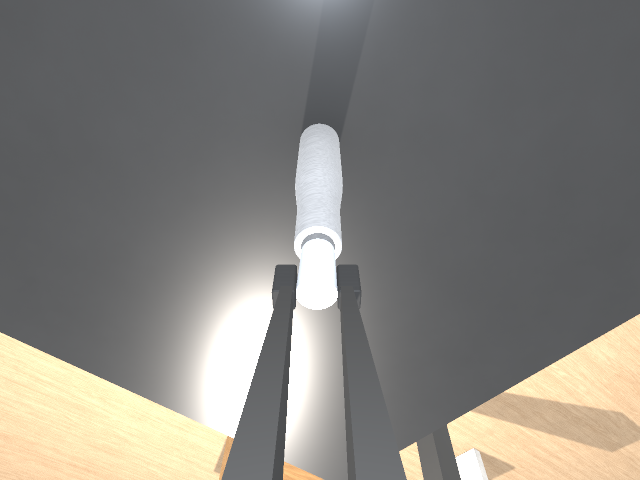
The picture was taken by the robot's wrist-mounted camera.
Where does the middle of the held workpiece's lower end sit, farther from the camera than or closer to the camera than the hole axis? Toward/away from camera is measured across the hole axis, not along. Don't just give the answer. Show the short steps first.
Tip at (318, 252), hole at (318, 247)
Gap along the axis ≈ 10.6 mm
Pushed straight in, it lands at (318, 238)
Its miss has a component of 9.1 px closer to the camera
Scale that way ≈ 1.87 px/mm
Offset = 9.1 / 1.87 = 4.9 mm
Answer: Closer
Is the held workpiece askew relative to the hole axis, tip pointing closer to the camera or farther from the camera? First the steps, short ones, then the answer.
If it were straight, the held workpiece would be seen about 36° from end-on
It's seen about 38° from end-on
Its tail end leans 38 - 36 = 2° farther from the camera, so its tip points closer to the camera
Answer: Closer
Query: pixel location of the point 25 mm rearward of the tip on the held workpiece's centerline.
(316, 293)
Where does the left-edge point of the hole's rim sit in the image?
(300, 246)
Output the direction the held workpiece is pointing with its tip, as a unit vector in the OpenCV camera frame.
[0.02, -0.59, 0.81]
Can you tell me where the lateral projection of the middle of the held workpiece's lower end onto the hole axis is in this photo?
(317, 261)
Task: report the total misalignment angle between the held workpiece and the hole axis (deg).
2 degrees
